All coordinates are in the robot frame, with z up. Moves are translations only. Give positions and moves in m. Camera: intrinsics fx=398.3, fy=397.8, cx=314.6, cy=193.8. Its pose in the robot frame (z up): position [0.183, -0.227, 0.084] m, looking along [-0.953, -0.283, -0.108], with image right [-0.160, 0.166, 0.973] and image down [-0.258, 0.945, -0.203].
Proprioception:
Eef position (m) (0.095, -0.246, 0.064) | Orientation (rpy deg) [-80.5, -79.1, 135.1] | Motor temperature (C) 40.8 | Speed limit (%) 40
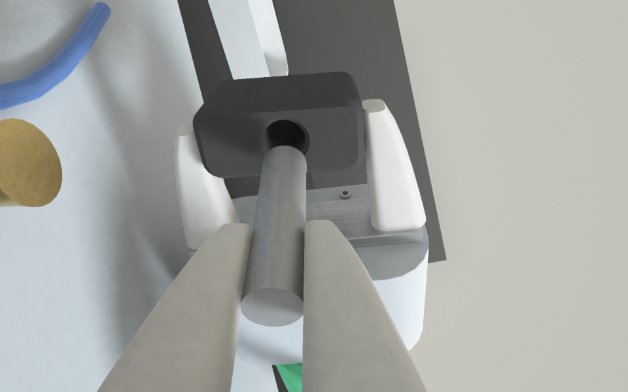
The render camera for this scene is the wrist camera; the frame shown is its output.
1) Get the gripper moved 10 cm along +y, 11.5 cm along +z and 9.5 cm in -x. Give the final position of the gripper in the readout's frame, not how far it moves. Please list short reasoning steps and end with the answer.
Now at (0.095, -0.246, 0.064)
Move by (-0.095, 0.100, 0.115)
x: 0.095 - 0.095 = 0.000
y: -0.246 + 0.100 = -0.146
z: 0.064 + 0.115 = 0.179
=> (0.000, -0.146, 0.179)
